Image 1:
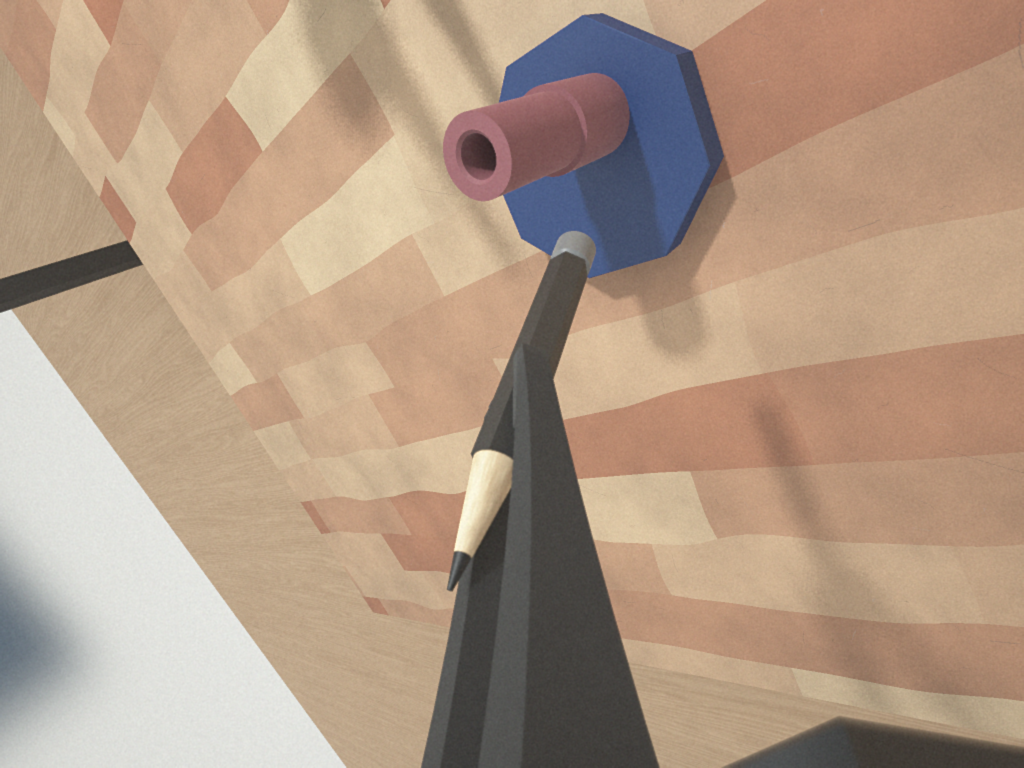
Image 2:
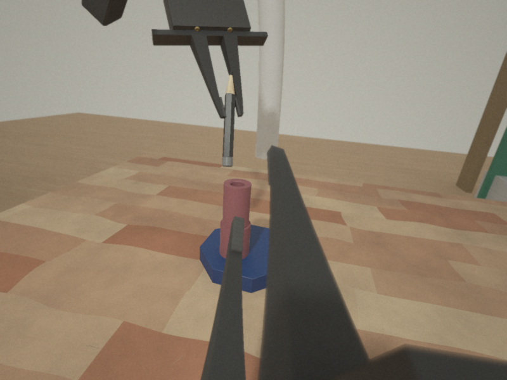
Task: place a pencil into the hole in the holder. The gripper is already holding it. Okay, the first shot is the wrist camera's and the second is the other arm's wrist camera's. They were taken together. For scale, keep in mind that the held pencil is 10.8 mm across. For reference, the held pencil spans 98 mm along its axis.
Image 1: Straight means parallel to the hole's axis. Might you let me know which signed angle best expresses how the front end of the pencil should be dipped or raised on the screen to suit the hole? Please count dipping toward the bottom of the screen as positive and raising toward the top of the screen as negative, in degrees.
+21°
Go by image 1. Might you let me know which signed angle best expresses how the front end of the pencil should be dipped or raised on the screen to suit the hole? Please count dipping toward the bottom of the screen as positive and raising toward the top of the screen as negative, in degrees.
+21°
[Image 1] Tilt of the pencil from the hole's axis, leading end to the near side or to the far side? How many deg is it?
Far side, 8°
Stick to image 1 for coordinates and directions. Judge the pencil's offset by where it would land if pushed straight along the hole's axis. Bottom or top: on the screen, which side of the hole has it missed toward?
bottom
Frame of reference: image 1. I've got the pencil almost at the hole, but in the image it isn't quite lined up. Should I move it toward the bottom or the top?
top
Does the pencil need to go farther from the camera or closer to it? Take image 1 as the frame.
Farther from the camera, by 22 mm.
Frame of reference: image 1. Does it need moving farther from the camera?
Yes.
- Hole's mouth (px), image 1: (476, 157)
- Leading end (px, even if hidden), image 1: (576, 246)
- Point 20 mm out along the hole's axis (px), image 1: (429, 173)
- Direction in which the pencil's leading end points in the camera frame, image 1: [0.29, -0.74, 0.61]
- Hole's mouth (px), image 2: (237, 183)
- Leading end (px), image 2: (227, 166)
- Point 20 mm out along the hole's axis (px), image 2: (238, 161)
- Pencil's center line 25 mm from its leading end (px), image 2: (228, 141)
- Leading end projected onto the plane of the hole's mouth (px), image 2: (227, 169)
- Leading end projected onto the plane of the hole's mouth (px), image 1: (581, 242)
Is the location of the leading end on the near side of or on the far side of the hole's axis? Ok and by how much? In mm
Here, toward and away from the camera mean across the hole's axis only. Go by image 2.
Far side, 38 mm
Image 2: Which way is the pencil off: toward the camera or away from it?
Away from the camera, 38 mm.
